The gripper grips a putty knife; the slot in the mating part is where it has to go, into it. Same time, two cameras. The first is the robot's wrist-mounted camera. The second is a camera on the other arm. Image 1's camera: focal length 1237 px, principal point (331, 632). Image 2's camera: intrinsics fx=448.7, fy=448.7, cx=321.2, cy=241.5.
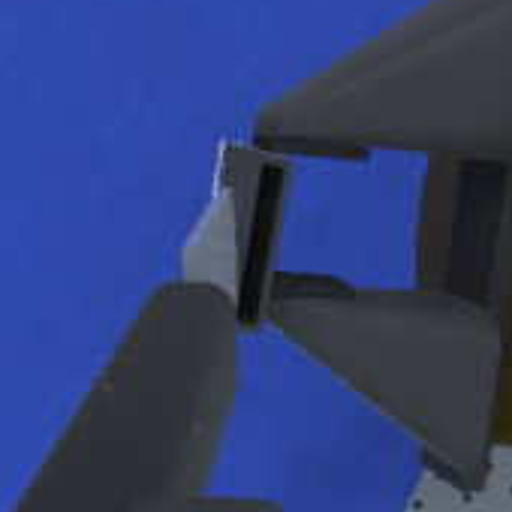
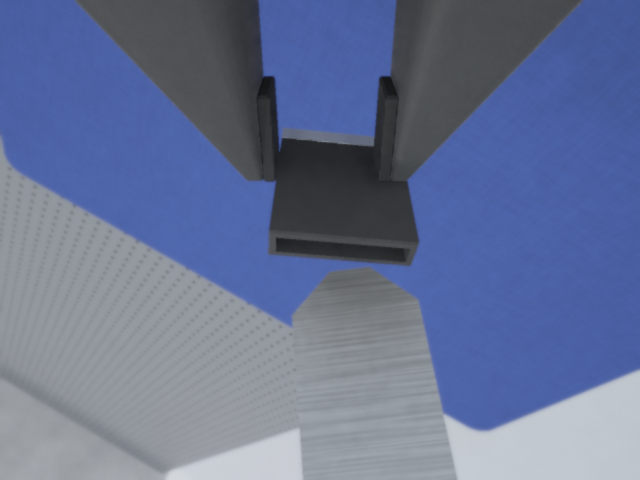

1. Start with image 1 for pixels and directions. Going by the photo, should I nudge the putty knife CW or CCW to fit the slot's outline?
Nudge it 12° CW.

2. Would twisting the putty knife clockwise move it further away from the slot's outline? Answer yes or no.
No

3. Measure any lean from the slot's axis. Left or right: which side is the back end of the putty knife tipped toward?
Left

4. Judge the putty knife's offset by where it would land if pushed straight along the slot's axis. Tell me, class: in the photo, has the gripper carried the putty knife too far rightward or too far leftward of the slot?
It has carried it too far leftward.

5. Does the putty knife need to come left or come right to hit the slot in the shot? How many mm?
Right, 4.4 mm

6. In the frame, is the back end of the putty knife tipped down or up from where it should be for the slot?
down

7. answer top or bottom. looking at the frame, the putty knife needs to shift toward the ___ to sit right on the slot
top
